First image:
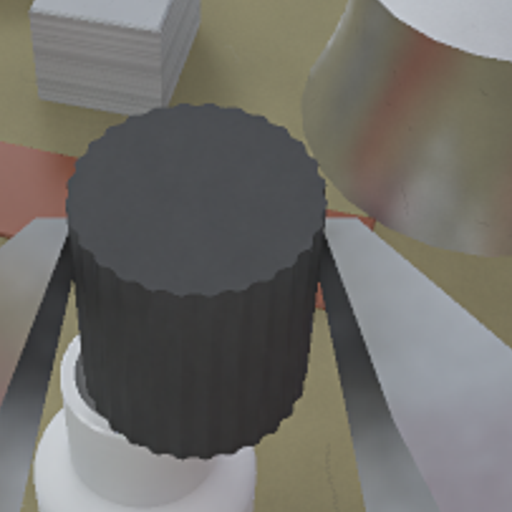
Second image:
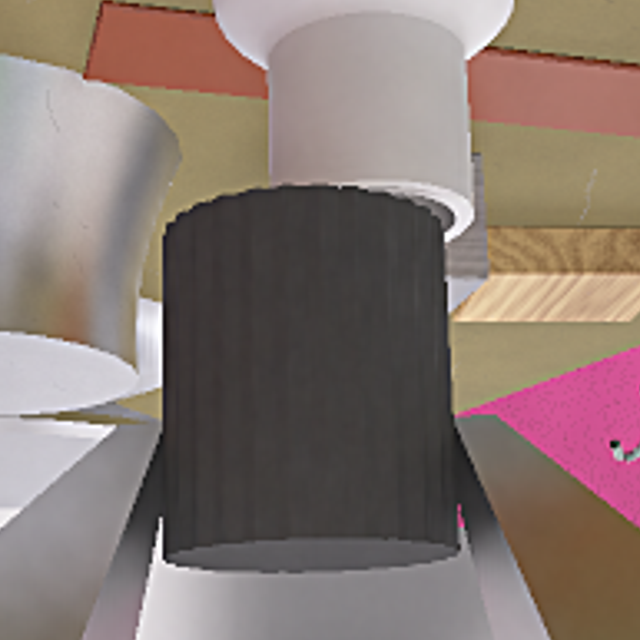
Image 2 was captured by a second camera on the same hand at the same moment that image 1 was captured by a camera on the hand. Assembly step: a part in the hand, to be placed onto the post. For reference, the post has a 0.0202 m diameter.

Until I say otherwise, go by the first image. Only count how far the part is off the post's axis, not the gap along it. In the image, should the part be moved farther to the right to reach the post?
No
